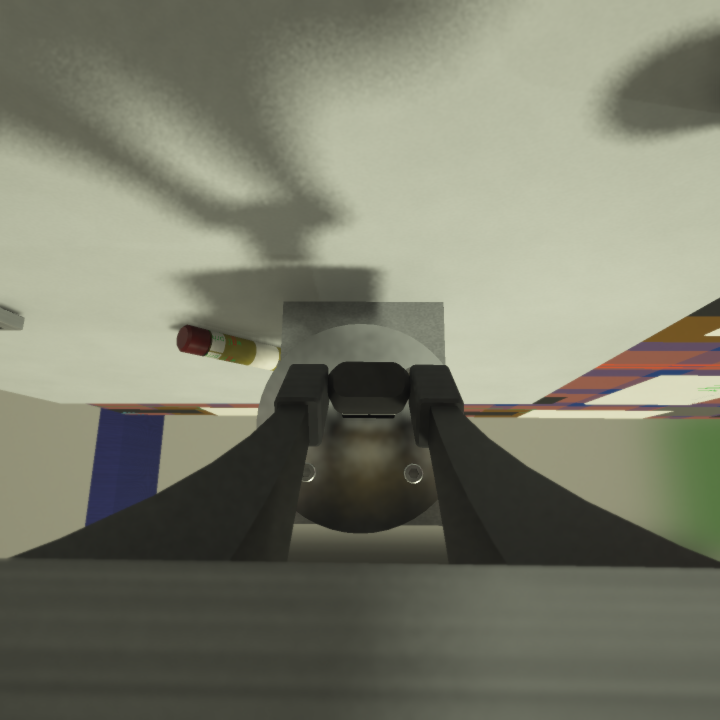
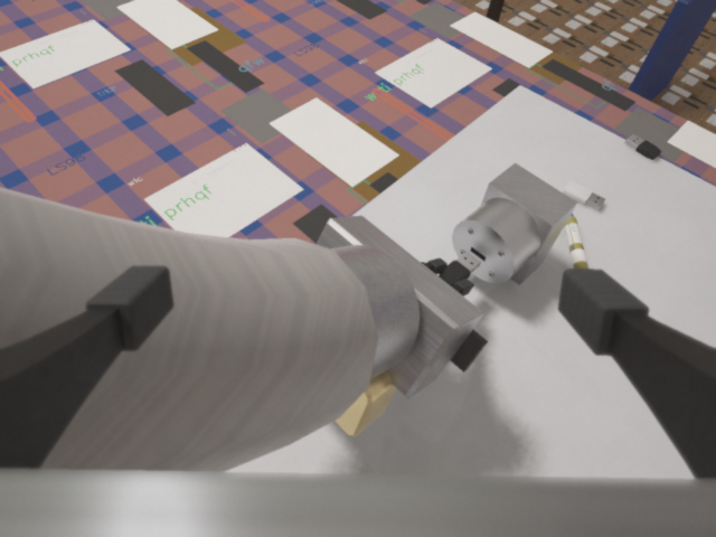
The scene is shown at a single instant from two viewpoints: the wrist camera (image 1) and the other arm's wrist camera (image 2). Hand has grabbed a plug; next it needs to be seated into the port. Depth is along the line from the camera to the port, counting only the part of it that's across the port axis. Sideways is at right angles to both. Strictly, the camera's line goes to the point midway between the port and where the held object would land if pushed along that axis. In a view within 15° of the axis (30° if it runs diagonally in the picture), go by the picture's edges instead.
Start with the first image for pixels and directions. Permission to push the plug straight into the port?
Yes. It's lined up and straight, so push it straight in.
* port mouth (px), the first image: (368, 408)
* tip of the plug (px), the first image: (368, 404)
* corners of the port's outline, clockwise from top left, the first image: (342, 397), (394, 398), (394, 418), (342, 417)
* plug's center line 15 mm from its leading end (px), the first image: (368, 393)
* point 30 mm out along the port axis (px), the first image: (368, 383)
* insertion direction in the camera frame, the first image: [0.02, 0.24, 0.97]
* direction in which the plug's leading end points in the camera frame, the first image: [0.02, 0.23, 0.97]
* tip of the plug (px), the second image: (473, 258)
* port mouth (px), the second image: (478, 254)
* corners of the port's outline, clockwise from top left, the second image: (471, 246), (486, 257), (484, 261), (469, 250)
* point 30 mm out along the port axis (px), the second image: (449, 279)
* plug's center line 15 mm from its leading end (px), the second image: (458, 270)
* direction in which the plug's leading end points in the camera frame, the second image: [0.71, -0.54, 0.45]
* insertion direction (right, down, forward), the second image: [0.71, -0.54, 0.45]
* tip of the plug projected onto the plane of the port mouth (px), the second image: (477, 254)
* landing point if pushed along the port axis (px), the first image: (368, 408)
